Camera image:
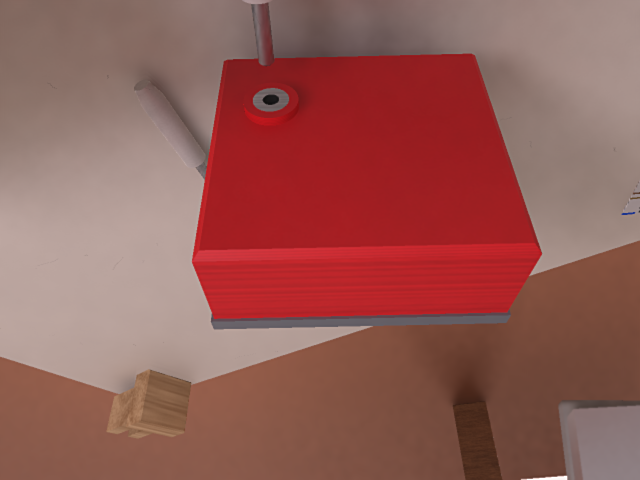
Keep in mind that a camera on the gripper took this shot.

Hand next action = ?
It's lined up and straight, so slide it straight in.

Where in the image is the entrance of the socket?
(270, 99)

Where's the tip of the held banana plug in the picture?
(266, 62)

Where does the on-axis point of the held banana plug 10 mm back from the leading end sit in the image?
(262, 26)

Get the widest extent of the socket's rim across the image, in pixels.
17

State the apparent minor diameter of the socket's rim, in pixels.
11

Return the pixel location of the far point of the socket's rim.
(270, 94)

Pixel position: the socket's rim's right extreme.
(279, 98)

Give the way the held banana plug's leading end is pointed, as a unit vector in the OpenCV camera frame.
[0.02, 0.59, 0.80]

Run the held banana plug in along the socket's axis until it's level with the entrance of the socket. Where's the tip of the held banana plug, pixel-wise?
(270, 99)
